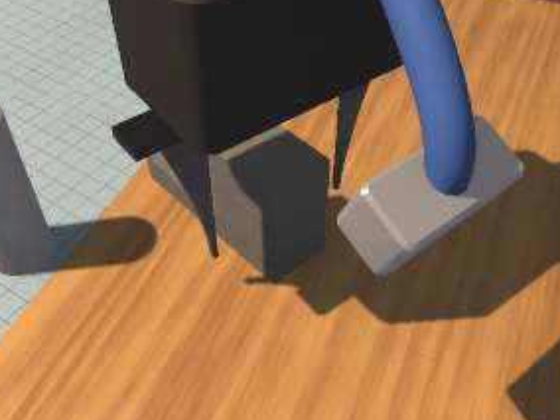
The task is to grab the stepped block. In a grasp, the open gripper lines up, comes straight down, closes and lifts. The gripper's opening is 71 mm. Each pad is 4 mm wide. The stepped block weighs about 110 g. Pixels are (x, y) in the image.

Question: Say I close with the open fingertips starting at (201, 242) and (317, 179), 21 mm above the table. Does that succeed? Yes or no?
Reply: Yes
